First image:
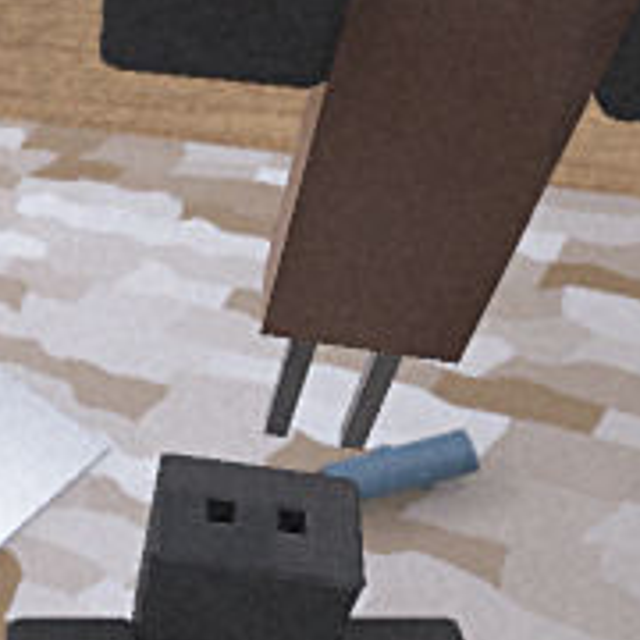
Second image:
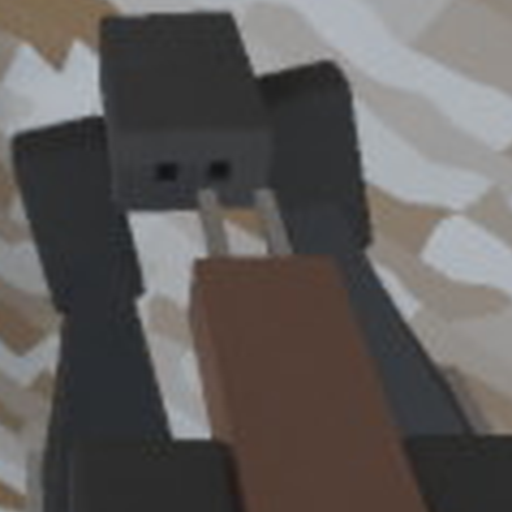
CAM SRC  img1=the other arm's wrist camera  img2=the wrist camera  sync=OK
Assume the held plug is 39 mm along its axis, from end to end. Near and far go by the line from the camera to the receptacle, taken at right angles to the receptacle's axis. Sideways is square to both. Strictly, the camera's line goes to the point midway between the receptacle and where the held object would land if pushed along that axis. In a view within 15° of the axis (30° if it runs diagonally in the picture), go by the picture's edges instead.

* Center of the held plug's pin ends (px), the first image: (312, 434)
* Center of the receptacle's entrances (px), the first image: (257, 514)
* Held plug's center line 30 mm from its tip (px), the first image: (456, 37)
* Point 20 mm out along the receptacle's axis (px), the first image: (320, 322)
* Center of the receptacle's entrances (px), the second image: (194, 173)
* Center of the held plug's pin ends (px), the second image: (233, 196)
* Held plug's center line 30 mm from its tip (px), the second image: (308, 465)
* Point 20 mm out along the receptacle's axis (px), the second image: (228, 319)
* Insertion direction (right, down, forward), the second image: [-0.01, -0.55, 0.83]
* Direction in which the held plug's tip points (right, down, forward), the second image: [-0.01, -0.55, 0.83]
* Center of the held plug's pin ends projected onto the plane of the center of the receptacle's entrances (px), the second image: (221, 151)
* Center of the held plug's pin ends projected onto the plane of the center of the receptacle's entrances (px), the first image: (291, 492)
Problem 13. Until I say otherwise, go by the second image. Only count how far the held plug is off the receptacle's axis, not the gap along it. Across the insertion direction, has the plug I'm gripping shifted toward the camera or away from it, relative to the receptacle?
It has shifted toward the camera.
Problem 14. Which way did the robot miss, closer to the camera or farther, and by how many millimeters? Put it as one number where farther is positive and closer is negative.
-1.8 mm
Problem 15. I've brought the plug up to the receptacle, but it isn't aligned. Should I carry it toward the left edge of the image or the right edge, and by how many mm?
The left edge, 3.0 mm
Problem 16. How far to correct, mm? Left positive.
3.0 mm
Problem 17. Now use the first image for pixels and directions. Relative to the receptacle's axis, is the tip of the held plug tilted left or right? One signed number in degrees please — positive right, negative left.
0
